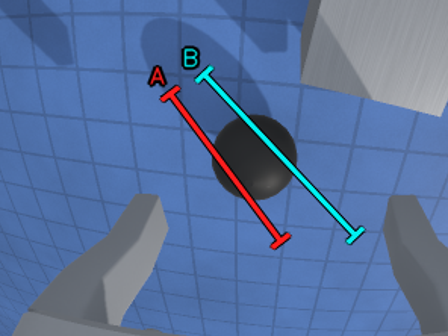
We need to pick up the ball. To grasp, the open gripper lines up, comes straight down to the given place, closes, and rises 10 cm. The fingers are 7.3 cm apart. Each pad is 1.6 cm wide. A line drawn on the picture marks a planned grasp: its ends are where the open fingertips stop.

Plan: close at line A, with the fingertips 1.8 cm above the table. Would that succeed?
Yes
